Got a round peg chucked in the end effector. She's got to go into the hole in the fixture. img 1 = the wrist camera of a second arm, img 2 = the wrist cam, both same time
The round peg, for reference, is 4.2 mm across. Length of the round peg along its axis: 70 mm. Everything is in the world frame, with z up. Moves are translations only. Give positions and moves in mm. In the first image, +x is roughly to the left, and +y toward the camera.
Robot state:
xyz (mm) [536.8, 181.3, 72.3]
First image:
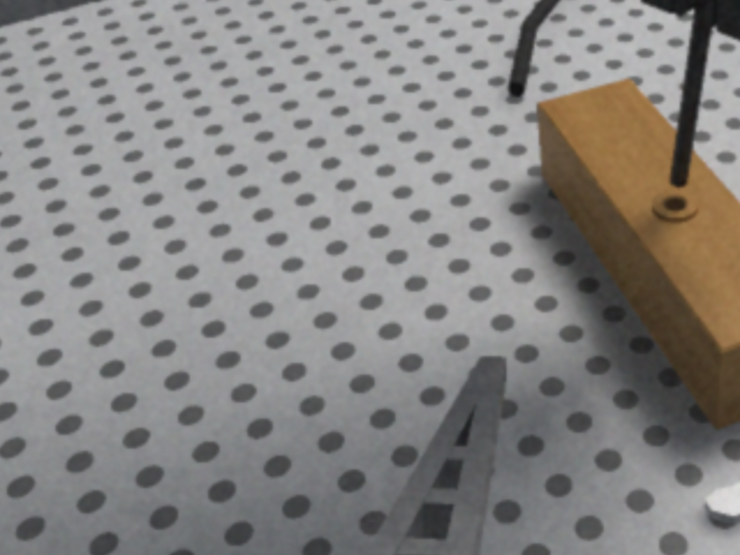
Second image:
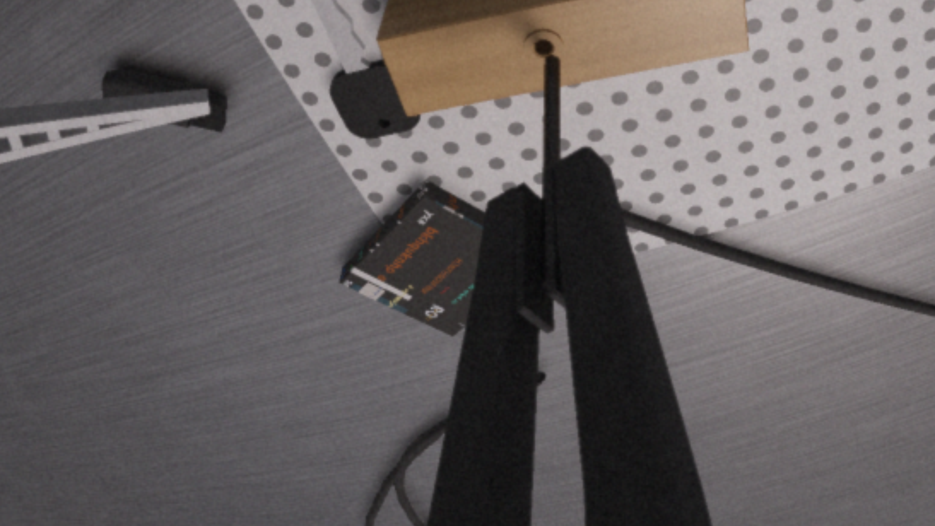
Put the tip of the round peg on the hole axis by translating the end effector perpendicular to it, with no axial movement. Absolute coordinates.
[537.6, 183.6, 72.3]
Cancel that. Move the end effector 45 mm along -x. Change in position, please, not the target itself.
[-45.0, 0.0, 0.0]
